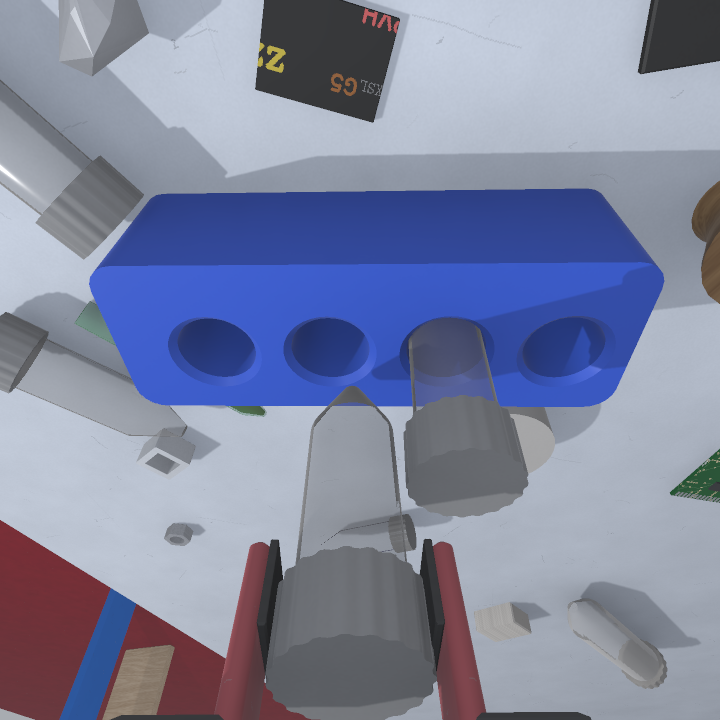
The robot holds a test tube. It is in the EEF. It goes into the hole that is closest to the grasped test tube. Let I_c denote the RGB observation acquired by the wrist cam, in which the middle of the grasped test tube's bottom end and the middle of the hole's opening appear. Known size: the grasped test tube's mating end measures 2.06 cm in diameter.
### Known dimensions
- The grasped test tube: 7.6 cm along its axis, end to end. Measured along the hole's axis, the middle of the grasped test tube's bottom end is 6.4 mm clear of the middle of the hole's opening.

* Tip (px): (352, 393)
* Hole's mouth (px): (330, 353)
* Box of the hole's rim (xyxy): [290, 323, 369, 381]
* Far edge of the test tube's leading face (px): (351, 400)
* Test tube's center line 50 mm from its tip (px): (351, 540)
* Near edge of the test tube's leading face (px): (352, 385)
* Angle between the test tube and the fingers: 0°
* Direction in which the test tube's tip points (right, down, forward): [-0.01, -0.52, 0.86]
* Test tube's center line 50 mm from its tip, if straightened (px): (342, 568)
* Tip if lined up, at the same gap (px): (328, 369)
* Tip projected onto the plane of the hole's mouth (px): (353, 377)
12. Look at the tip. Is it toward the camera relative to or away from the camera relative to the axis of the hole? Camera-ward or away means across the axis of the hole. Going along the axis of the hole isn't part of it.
Away
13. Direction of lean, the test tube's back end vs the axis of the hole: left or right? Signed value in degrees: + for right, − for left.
1
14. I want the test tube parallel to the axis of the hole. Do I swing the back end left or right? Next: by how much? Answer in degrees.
Left, 1°
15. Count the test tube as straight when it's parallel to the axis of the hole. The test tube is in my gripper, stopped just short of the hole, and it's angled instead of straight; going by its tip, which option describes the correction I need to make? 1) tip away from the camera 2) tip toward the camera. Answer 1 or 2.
2
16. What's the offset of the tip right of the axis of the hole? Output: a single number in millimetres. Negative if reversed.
7.0
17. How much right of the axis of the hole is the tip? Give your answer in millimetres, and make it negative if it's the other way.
7.0
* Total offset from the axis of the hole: 11.0 mm
